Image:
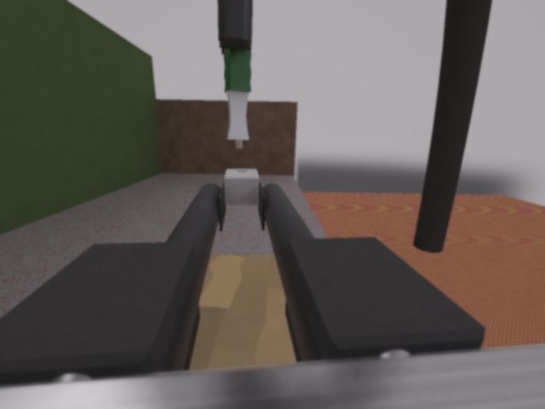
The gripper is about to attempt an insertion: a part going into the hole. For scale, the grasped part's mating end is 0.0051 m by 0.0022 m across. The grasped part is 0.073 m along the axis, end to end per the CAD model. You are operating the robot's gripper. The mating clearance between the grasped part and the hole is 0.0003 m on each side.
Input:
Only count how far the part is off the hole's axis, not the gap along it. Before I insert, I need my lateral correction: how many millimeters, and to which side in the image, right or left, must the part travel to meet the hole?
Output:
2.1 mm, right
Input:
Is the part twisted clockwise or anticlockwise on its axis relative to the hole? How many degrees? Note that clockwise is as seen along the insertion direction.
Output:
Hard to tell from this view: probably between 2° anticlockwise and 56° anticlockwise. I'd look again from closer, or from another side.
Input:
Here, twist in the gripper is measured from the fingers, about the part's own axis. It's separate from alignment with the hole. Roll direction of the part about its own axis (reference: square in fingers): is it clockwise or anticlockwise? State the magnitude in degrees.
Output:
Can't tell exactly from this view: probably between 7° anticlockwise and 61° anticlockwise. I'd look again from closer, or from another side.
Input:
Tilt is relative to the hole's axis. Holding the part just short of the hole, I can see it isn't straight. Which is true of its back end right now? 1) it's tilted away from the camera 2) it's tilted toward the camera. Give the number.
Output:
1
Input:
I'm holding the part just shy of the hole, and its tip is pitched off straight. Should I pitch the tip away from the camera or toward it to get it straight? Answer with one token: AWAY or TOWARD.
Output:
AWAY
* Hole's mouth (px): (242, 171)
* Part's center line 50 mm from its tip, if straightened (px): (236, 52)
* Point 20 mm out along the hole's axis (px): (241, 136)
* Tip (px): (238, 148)
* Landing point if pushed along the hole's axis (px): (238, 168)
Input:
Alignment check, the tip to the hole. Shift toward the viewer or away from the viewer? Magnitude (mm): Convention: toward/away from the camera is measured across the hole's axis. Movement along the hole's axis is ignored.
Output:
Unclear from this view: probably between 16.0 mm toward and 5.0 mm toward. A closer look or another angle would help.
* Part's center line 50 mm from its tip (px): (237, 55)
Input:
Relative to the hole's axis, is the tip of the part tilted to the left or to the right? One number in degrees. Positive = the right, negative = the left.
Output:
0
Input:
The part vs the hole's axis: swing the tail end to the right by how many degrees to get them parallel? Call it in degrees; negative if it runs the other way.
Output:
0
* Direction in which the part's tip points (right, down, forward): [-0.02, 0.97, 0.26]
